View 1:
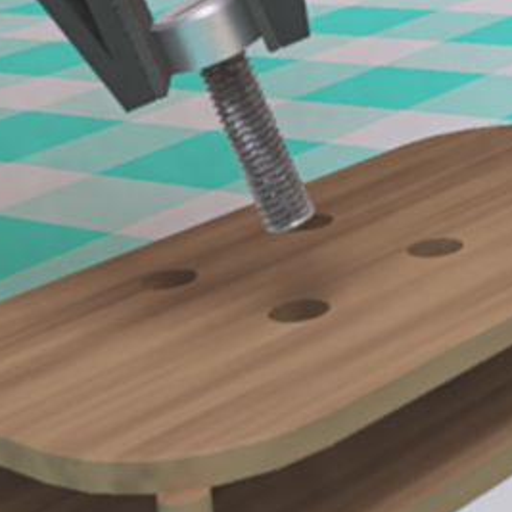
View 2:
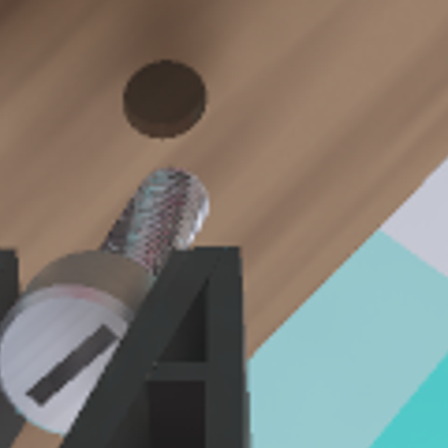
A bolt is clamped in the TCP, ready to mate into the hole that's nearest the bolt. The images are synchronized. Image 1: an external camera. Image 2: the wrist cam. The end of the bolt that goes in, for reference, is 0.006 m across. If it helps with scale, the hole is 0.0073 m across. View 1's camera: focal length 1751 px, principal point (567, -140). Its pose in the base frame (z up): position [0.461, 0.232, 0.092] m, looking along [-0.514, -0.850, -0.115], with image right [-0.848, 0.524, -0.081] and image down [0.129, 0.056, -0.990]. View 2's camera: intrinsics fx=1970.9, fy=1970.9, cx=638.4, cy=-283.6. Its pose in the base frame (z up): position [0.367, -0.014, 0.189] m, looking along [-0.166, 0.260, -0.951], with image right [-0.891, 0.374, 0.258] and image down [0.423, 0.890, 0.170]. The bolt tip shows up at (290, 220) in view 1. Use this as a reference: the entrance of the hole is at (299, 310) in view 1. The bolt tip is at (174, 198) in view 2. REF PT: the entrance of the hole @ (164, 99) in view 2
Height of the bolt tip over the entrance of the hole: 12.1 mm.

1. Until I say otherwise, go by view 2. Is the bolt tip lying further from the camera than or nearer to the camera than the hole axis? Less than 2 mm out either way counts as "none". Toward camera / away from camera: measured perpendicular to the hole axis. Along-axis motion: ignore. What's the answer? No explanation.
further
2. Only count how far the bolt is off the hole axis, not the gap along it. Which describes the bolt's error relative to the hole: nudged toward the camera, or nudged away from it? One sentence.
It's nudged away from the camera.
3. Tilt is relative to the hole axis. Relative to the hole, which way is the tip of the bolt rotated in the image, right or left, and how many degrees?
Right, 17 degrees
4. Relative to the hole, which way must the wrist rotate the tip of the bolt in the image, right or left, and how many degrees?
Left, 17 degrees
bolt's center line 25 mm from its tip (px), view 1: (204, 21)
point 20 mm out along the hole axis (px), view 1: (282, 144)
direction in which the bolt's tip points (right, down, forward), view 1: [0.36, 0.92, 0.16]
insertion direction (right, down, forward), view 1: [0.08, 0.99, 0.12]
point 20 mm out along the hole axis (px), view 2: (172, 190)
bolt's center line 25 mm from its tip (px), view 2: (81, 350)
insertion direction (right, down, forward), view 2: [-0.26, -0.17, 0.95]
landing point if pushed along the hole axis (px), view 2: (169, 143)
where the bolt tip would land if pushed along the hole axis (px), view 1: (301, 323)
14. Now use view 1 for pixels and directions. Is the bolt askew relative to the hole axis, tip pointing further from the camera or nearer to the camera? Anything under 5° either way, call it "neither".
neither
